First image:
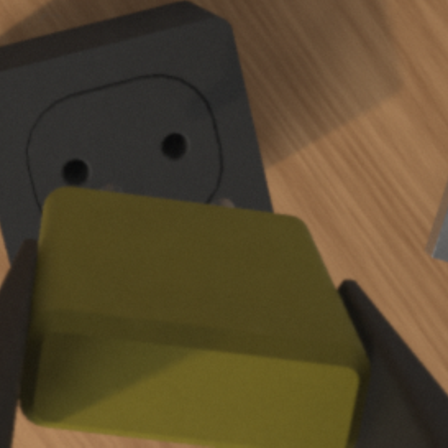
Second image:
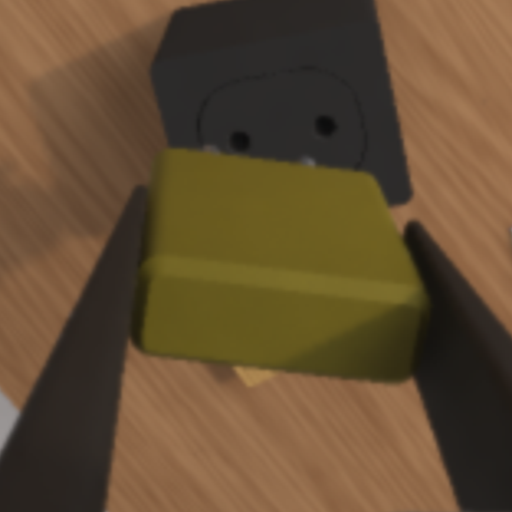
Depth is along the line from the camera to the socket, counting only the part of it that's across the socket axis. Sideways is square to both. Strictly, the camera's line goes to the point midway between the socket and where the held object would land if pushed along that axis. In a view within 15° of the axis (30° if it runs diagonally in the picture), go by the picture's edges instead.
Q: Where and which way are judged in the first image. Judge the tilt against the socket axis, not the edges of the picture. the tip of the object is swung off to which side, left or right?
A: right

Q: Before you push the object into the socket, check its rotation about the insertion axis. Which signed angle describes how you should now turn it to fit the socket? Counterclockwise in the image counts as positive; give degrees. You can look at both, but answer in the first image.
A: +21°

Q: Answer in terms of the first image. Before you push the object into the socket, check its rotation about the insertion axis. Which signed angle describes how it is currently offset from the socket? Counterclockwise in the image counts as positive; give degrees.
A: -21°

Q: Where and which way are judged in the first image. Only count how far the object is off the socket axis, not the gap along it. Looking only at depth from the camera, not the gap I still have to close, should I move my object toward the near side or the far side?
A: Toward the near side.

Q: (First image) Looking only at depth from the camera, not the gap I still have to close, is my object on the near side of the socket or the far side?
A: It's on the far side.

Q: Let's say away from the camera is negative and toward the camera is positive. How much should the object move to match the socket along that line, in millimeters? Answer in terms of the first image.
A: +5.1 mm

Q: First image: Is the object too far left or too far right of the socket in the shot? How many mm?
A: Right, 2.4 mm

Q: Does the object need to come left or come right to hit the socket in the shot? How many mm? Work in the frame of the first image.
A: Left, 2.4 mm

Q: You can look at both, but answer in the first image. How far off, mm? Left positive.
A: -2.4 mm

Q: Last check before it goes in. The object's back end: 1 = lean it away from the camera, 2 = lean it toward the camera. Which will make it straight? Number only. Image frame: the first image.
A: 2
